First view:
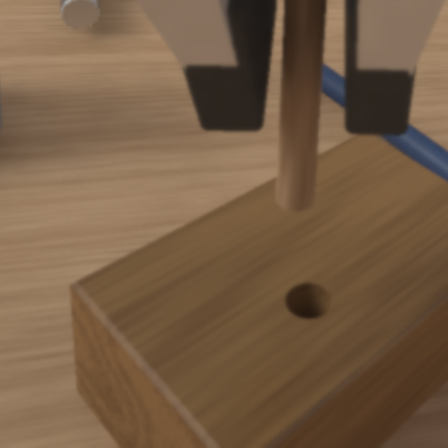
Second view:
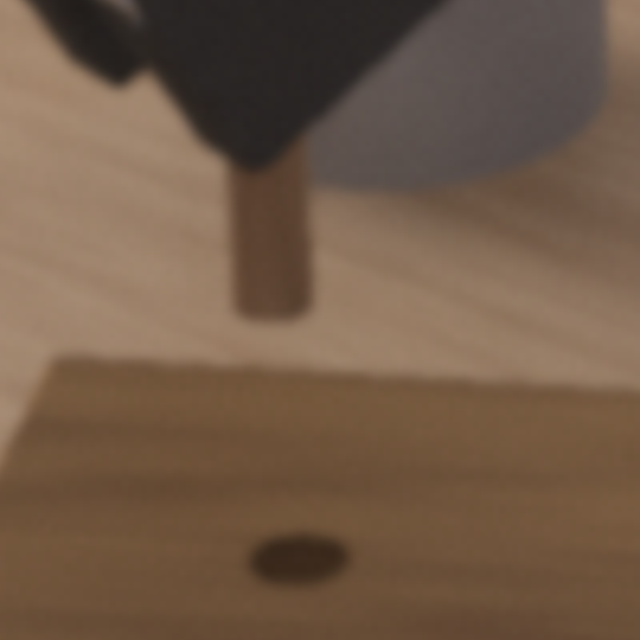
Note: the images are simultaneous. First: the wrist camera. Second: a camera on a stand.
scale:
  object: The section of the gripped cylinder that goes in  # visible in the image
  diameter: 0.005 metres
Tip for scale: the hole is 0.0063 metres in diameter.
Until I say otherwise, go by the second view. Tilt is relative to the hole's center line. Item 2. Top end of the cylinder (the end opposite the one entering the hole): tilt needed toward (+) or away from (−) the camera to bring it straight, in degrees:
2.9°
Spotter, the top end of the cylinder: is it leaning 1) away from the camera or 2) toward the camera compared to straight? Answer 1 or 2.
1
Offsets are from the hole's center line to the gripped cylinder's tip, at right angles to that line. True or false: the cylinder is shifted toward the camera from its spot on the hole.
False
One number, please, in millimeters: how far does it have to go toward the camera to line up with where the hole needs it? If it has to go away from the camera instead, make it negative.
+3.2 mm
